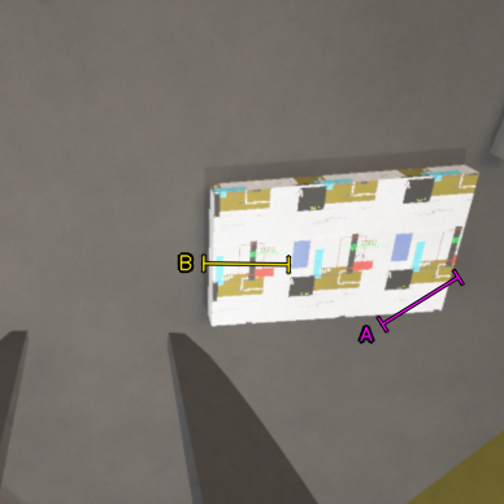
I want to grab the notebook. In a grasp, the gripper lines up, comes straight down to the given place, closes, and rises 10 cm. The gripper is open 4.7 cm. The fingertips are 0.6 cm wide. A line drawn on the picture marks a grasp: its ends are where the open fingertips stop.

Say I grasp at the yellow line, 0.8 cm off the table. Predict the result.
A finger hits the notebook on the way in.
